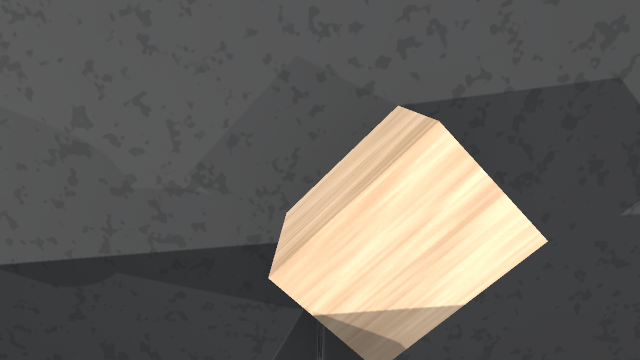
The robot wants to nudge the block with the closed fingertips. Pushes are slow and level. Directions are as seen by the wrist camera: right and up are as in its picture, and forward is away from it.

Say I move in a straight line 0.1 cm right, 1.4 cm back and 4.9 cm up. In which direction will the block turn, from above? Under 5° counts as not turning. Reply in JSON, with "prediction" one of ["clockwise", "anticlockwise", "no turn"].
{"prediction": "clockwise"}
